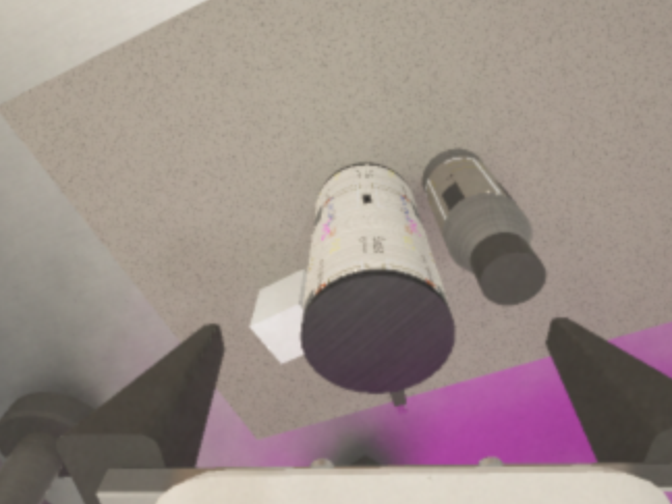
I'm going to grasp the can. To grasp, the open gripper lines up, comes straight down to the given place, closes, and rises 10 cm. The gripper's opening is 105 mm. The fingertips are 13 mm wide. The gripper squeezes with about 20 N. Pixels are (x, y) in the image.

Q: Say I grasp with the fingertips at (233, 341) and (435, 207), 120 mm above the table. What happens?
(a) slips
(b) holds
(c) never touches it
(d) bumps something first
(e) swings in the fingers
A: a
